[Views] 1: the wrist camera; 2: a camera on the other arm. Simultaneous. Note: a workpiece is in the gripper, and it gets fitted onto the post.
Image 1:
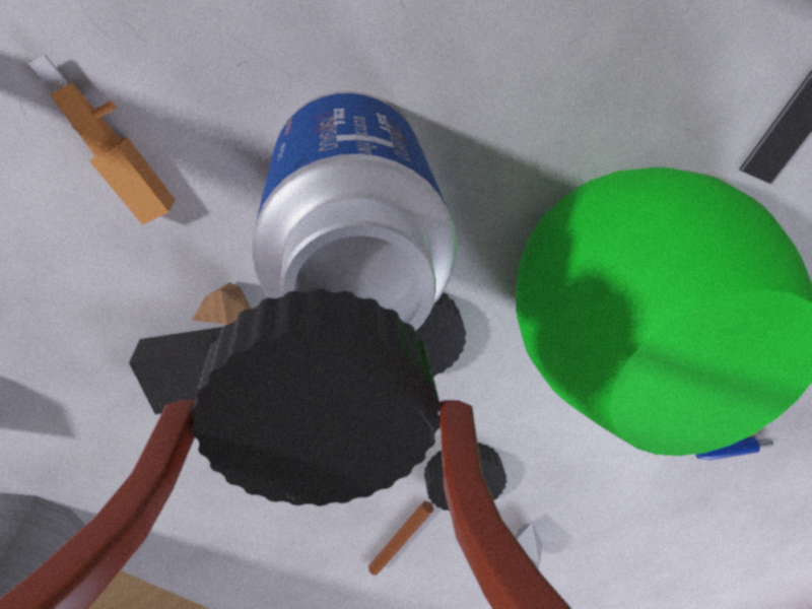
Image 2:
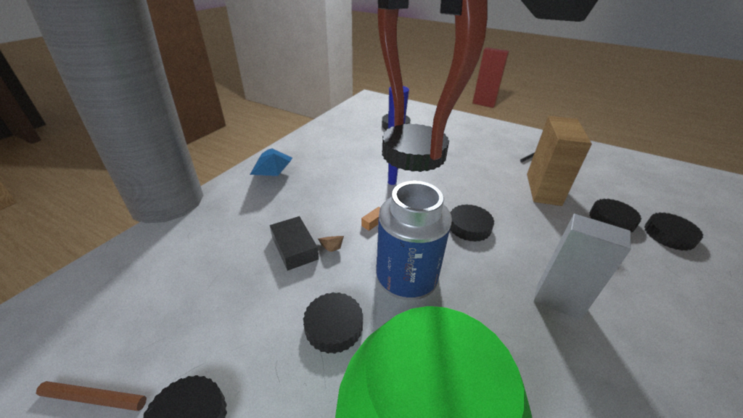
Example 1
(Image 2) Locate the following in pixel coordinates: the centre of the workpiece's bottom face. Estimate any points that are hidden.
(413, 154)
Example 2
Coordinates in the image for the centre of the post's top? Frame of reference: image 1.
(359, 293)
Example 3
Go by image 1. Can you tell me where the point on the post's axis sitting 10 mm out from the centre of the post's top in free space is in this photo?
(361, 315)
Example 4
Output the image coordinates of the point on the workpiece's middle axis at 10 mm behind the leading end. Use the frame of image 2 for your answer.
(415, 142)
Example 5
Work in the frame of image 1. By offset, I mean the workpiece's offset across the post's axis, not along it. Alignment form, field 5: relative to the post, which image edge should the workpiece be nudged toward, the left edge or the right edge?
Right edge
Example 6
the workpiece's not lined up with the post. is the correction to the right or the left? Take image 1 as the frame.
to the right
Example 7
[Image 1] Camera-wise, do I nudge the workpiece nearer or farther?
nearer
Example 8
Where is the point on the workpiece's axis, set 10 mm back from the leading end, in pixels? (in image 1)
(320, 416)
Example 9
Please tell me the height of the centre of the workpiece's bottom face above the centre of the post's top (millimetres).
31.2 mm
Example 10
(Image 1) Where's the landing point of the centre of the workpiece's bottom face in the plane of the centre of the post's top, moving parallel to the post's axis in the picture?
(322, 301)
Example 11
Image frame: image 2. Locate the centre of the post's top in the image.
(417, 195)
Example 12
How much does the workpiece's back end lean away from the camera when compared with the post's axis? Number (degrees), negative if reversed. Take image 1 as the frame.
0
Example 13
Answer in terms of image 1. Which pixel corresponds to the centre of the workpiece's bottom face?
(320, 382)
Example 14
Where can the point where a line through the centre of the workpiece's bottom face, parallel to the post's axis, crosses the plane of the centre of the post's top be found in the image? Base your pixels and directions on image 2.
(409, 188)
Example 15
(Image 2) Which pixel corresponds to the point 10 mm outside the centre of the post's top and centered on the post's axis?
(419, 184)
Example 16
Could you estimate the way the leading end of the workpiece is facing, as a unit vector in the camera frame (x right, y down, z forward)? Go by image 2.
[-0.02, 0.78, 0.63]
